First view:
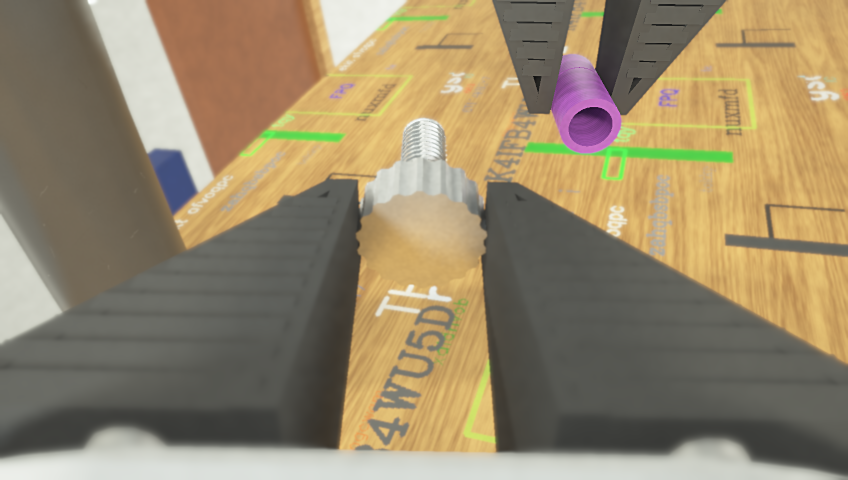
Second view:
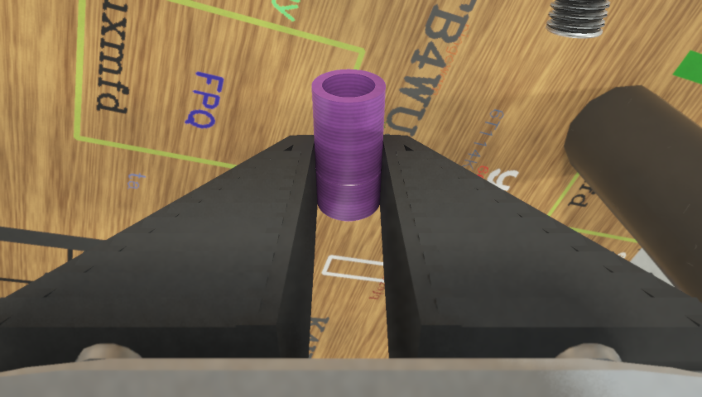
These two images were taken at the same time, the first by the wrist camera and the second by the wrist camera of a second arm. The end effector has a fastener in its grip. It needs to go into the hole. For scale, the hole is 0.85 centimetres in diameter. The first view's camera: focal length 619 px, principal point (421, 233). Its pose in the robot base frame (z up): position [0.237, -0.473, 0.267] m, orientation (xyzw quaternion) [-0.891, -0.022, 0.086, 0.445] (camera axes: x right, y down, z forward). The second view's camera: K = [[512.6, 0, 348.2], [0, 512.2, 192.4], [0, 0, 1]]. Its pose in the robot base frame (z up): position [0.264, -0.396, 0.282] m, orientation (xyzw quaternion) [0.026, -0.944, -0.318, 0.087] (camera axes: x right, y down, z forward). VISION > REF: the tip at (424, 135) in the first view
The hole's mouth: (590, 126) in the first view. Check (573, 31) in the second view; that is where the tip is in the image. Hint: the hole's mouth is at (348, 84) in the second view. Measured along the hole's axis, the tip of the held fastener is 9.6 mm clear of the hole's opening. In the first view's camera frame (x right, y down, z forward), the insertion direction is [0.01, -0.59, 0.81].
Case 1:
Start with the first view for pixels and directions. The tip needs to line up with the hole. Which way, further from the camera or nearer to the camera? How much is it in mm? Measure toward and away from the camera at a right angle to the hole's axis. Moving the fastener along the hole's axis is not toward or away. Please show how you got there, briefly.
The first view: tip at (424, 135), hole at (590, 126)
The second view: tip at (573, 31), hole at (348, 84)
Let g be the gap along the axis, d the offset away from the first view's camera, and s the offset to the right in the first view
s ≈ -30.3 mm
In the first view it looks -11.4 mm out along the axis: 0.5 g + 0.84 d + 0.21 s = -11.4
In the second view it looks 7.6 mm out along the axis: 0.9 g + 0.42 d - 0.13 s = 7.6
Solving: g = 9.5 mm, d = -11.7 mm
Answer: Further, 11.7 mm

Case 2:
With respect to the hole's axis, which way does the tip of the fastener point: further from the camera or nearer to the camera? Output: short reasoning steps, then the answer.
Tip at (424, 135)
20 mm back along its center line: (422, 206)
If it were straight, that would be at (423, 196)
The difference has a component of 9.7 px further from the camera
At about 5.48 px/mm, that's 9.7 / 5.48 = 1.8 mm
Its tail end leans asin(1.8 / 20) = 5° that way, so its tip points nearer to the camera
Answer: Nearer

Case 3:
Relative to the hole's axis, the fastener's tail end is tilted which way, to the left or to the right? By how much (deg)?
Left, 2°
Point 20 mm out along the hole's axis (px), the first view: (615, 180)
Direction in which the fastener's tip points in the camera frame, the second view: [0.00, 0.84, 0.54]
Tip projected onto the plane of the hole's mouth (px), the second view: (556, 91)
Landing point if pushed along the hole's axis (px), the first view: (424, 112)
